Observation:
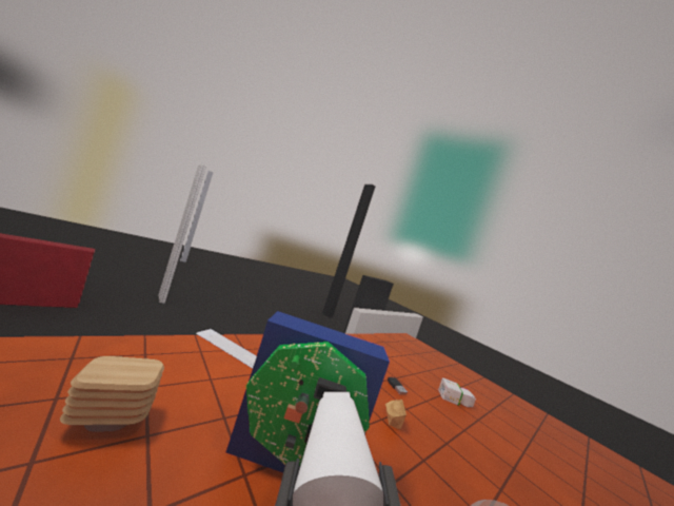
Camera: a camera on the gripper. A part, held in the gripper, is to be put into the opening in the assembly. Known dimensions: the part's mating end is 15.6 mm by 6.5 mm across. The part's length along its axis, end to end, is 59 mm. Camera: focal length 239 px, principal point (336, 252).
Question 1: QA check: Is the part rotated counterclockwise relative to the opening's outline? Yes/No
Yes
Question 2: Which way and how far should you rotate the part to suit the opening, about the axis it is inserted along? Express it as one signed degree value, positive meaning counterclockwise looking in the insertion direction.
-17°
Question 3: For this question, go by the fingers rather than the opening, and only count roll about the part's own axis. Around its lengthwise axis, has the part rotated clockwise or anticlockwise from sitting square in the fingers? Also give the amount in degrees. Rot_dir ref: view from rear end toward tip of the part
0°
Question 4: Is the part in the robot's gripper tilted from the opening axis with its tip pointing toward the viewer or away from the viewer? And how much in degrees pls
2° toward
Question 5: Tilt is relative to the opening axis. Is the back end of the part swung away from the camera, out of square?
Yes
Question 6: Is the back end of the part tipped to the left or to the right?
right
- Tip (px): (336, 397)
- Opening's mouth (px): (329, 395)
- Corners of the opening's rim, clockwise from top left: (319, 385), (343, 393), (340, 404), (315, 396)
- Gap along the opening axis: 0.0017 m
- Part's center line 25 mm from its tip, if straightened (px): (335, 427)
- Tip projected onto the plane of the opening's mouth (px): (336, 395)
